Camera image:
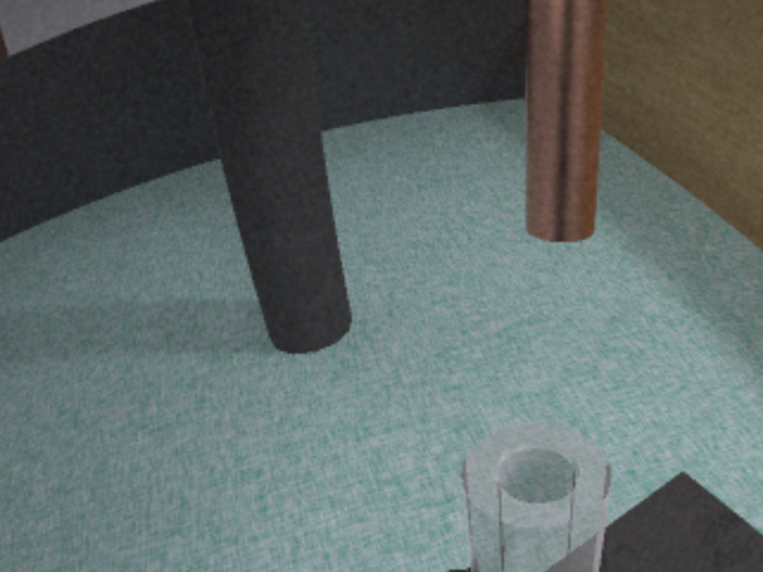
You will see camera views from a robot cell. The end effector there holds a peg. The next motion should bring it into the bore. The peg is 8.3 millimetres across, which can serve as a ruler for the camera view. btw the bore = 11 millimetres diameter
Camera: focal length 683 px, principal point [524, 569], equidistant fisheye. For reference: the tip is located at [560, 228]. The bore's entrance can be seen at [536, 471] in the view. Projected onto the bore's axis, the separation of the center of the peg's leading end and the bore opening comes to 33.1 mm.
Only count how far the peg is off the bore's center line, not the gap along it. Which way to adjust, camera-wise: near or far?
Near.
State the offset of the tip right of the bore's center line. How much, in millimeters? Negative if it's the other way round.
+2.2
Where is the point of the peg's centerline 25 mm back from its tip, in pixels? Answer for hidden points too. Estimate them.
[565, 27]
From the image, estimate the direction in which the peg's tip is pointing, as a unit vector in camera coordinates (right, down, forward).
[0.00, 0.61, 0.79]
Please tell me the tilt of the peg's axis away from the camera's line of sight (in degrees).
66.2°
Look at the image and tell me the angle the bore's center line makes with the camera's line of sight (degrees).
45.7°
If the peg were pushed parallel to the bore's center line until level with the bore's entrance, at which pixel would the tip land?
[553, 431]
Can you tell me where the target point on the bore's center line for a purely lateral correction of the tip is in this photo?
[540, 259]
